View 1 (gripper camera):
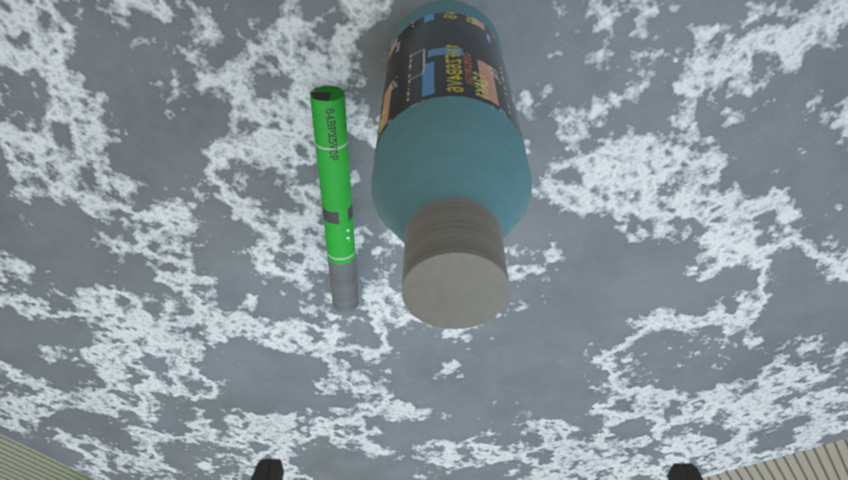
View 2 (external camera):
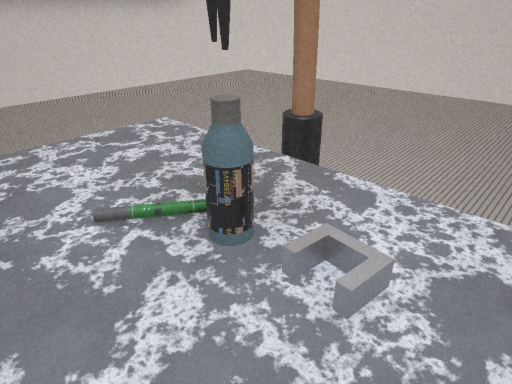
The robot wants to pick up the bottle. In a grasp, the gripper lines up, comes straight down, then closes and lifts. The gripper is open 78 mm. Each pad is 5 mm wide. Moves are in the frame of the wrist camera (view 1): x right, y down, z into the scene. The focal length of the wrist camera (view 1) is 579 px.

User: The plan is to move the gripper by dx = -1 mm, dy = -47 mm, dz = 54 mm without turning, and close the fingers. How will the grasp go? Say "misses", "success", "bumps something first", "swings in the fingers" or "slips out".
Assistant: success

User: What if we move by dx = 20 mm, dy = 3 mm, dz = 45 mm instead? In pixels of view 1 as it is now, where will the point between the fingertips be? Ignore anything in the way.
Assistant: [531, 413]

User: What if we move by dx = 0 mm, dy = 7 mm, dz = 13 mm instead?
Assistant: [470, 475]

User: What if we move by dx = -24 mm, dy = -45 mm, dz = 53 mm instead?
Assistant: [376, 243]

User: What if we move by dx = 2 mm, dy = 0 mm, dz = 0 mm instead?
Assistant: [487, 465]

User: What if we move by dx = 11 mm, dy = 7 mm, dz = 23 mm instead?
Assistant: [512, 458]
